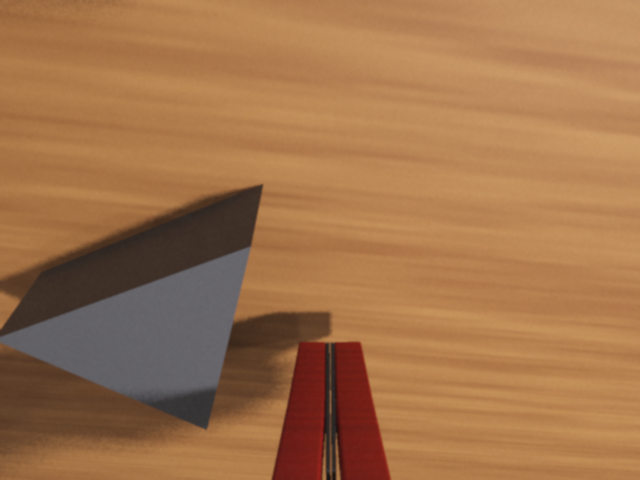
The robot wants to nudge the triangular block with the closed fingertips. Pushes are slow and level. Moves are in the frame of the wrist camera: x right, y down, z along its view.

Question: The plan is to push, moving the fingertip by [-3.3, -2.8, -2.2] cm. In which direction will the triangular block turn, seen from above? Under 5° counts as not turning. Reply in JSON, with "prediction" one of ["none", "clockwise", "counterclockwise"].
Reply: {"prediction": "counterclockwise"}

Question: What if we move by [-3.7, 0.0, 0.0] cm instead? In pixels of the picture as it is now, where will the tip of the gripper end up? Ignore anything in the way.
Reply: [208, 354]

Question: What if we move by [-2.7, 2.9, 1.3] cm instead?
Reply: [246, 432]

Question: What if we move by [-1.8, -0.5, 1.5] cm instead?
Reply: [276, 329]
